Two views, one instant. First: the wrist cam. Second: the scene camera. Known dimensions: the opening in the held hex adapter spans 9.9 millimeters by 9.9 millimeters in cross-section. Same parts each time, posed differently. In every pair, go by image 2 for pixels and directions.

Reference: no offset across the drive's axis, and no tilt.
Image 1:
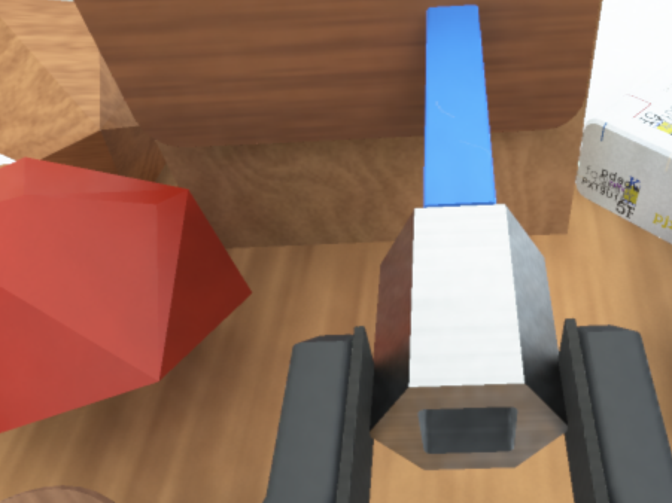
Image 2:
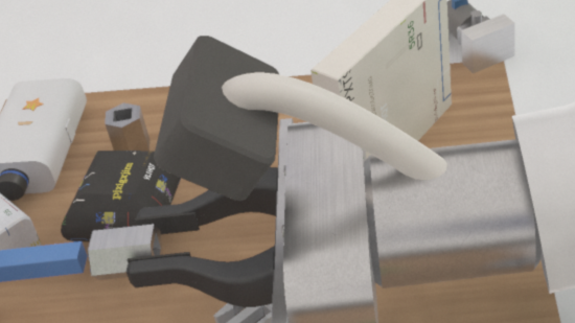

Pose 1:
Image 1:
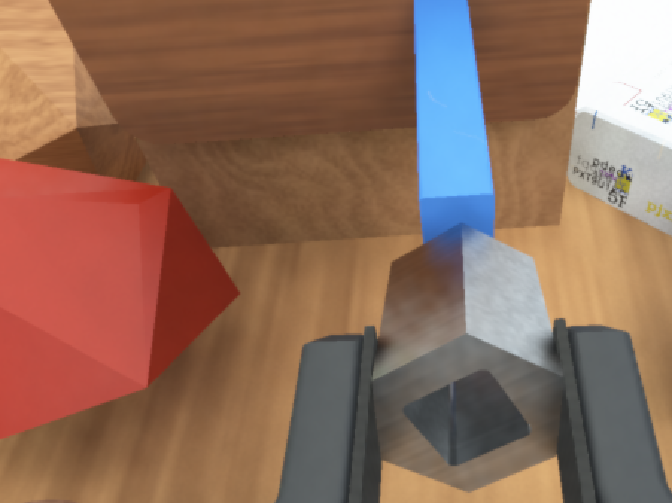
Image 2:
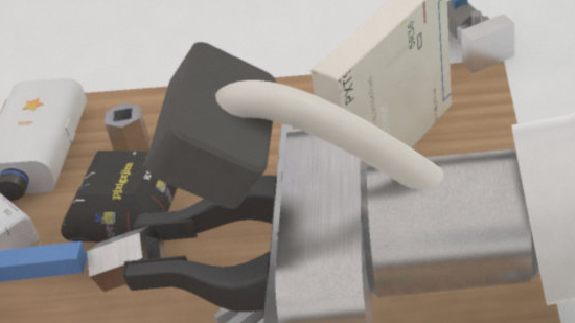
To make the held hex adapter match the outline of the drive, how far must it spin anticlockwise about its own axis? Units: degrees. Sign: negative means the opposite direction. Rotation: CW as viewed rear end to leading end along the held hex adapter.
-28.8
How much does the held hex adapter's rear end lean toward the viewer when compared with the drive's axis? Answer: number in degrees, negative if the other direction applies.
15.7
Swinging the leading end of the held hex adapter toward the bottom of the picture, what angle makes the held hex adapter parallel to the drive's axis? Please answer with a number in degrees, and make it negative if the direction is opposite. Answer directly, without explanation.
-11.8
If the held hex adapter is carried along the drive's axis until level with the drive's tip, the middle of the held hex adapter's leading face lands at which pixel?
(87, 268)
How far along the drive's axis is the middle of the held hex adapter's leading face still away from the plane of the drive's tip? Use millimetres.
6 mm

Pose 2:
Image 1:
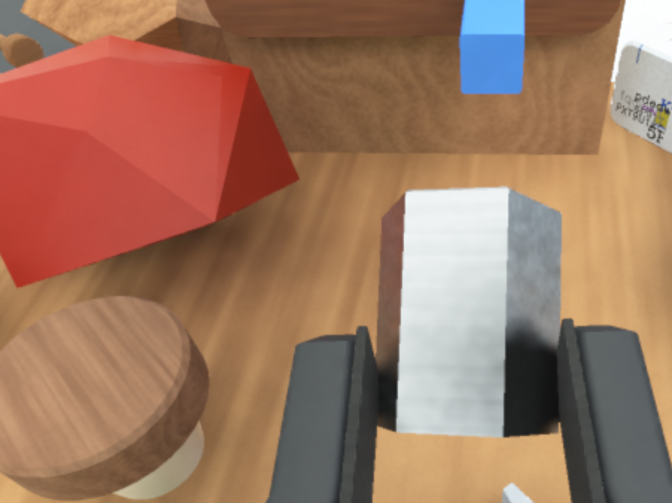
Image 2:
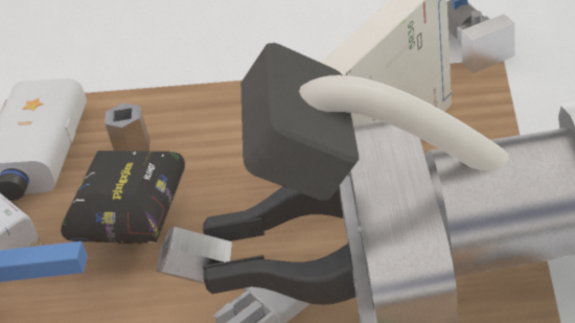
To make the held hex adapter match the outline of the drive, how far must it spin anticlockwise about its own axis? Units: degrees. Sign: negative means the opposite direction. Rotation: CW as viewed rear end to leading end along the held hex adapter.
-5.9
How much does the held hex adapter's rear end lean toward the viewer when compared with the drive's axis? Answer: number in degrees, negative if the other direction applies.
-25.0
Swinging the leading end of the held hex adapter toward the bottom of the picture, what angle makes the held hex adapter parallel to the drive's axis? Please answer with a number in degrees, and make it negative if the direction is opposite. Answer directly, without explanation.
20.6
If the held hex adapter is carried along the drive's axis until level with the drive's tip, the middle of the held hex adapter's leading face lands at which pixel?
(81, 258)
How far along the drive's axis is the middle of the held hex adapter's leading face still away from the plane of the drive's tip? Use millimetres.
34 mm

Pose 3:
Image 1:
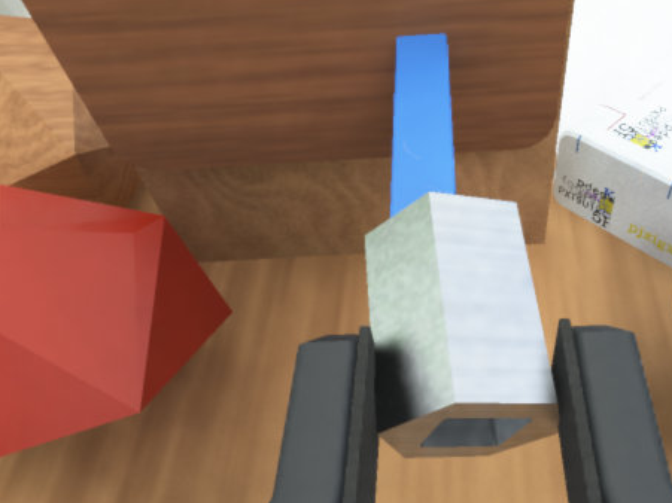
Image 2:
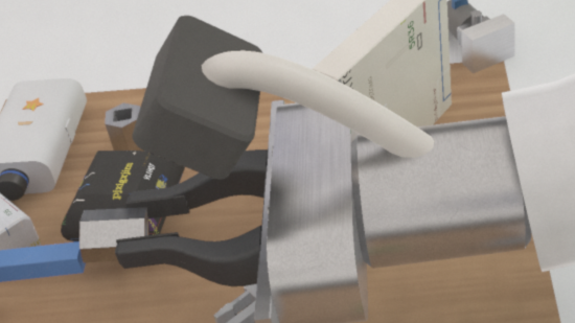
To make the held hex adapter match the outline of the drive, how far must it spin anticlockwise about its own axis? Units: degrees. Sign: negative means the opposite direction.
20.3
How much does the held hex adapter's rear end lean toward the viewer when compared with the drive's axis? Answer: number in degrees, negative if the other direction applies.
-9.5
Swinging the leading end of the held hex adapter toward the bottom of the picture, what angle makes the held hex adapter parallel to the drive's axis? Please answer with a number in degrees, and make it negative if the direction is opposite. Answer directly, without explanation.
3.0
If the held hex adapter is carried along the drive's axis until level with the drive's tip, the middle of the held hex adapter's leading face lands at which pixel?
(78, 237)
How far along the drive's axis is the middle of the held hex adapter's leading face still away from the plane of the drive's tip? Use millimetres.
2 mm

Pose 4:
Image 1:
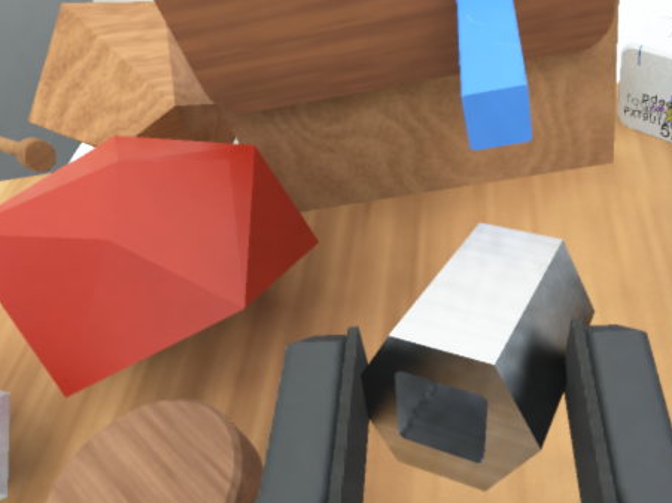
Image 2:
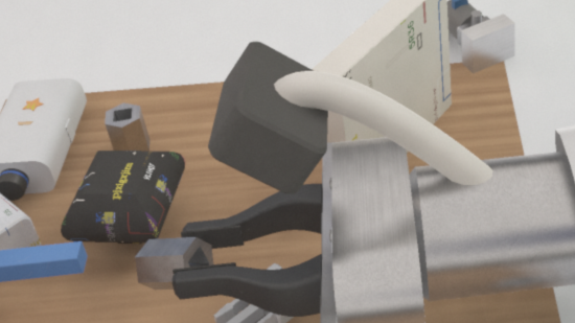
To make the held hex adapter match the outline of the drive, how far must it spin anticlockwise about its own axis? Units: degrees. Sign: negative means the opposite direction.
8.0
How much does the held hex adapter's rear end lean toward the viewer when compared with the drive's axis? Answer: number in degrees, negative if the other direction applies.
27.5
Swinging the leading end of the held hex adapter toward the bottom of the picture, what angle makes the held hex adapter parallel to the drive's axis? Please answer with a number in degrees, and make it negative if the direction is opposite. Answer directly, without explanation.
3.0
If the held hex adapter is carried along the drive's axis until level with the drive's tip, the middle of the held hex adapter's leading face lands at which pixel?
(87, 271)
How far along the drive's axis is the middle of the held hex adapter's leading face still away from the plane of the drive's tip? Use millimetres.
26 mm
